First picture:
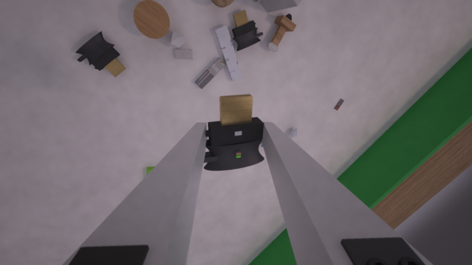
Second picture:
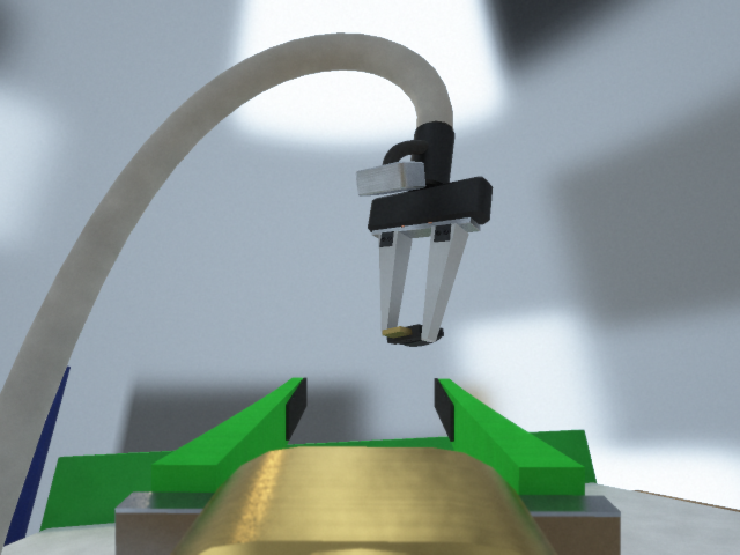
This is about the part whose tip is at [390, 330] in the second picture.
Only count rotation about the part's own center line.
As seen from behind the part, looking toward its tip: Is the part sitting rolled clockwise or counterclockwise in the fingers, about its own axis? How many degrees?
15° clockwise

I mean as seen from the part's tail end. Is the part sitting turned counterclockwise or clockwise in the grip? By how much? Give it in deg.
15° clockwise
